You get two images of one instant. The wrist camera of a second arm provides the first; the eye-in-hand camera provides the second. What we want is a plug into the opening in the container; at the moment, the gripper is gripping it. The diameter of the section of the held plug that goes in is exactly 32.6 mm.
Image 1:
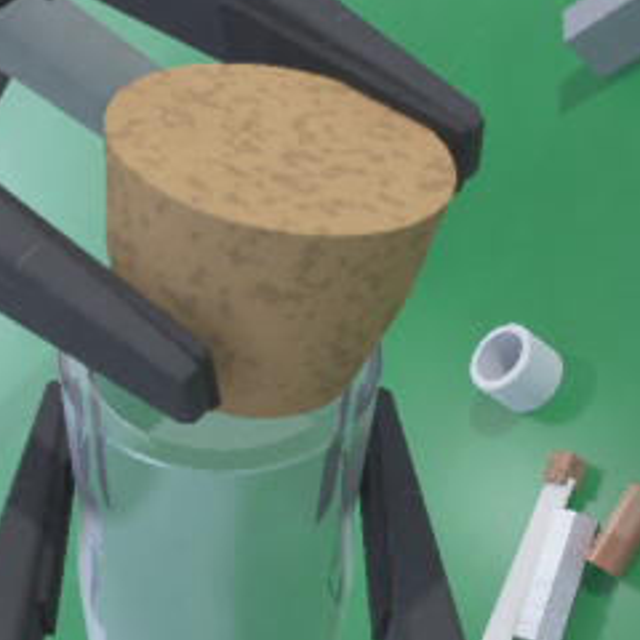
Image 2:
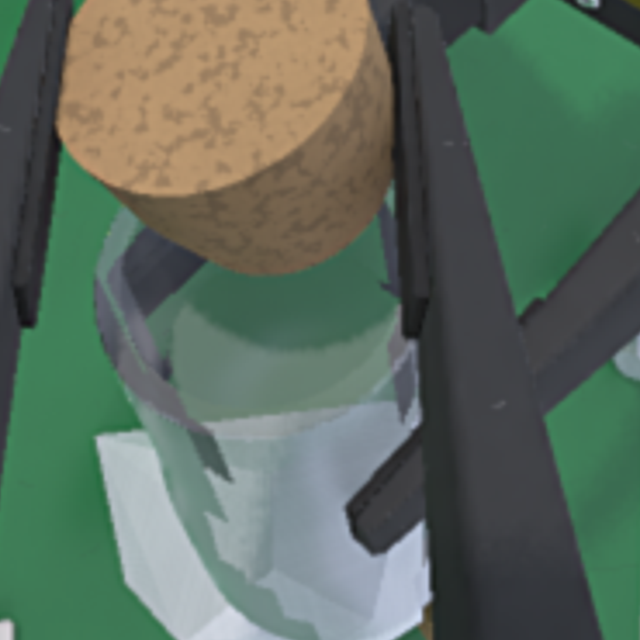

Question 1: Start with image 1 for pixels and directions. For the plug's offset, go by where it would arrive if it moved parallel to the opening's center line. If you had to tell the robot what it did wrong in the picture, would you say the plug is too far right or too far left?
I'd say it's too far right.
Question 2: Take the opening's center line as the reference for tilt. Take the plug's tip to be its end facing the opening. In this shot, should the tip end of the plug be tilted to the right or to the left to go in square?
It should be tilted to the right.
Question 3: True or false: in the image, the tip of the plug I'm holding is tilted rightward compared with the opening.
False
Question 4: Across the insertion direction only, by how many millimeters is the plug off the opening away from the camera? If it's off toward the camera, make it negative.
-8.0 mm
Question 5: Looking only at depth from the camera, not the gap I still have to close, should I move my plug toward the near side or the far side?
Toward the far side.
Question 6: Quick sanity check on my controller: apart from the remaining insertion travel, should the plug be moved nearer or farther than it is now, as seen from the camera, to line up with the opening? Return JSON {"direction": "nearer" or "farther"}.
{"direction": "farther"}
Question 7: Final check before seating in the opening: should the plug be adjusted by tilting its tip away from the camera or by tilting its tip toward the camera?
It should be adjusted by tilting its tip 9° away from the camera.
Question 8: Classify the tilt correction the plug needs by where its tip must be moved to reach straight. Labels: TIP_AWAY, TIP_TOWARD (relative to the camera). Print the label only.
TIP_AWAY
